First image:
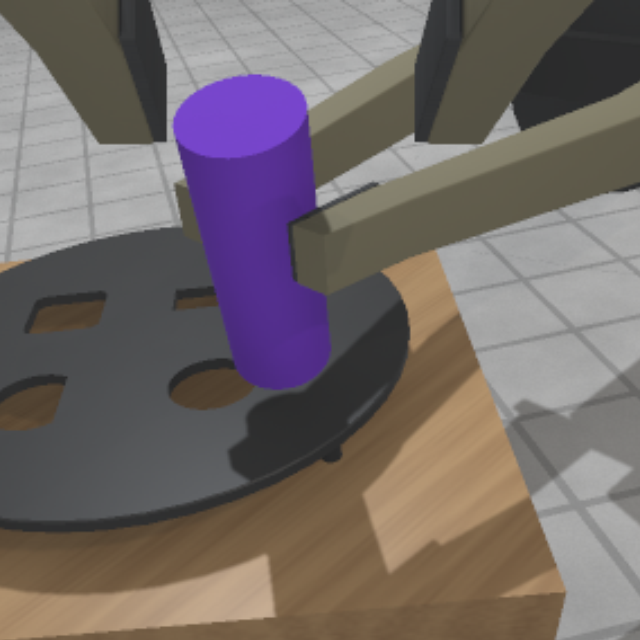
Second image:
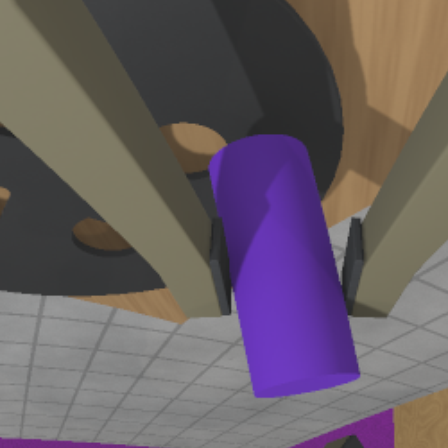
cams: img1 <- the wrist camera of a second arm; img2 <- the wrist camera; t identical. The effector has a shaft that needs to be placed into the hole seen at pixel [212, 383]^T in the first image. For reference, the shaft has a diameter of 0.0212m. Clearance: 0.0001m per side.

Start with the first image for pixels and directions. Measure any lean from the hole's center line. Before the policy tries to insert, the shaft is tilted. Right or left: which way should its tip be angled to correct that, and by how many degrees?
Left, 3 degrees
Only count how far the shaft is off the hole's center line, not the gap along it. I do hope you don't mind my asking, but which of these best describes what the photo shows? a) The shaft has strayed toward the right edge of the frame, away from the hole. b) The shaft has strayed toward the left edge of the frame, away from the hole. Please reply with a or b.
a
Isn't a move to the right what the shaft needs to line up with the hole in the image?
No
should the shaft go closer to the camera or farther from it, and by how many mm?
farther from the camera, 10.6 mm
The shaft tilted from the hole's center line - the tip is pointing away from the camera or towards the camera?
away
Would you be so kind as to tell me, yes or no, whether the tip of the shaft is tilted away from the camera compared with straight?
Yes
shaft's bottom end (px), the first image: [281, 351]
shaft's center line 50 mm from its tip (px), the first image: [242, 130]
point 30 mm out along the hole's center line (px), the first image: [187, 260]
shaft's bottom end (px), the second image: [258, 161]
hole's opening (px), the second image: [183, 153]
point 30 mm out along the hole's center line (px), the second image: [172, 248]
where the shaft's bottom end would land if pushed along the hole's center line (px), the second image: [259, 127]
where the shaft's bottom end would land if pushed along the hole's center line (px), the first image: [287, 397]
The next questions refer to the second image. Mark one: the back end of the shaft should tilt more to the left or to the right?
left
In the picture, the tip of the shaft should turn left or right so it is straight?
right
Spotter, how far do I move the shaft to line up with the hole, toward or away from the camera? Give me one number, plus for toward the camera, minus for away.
-10.4 mm
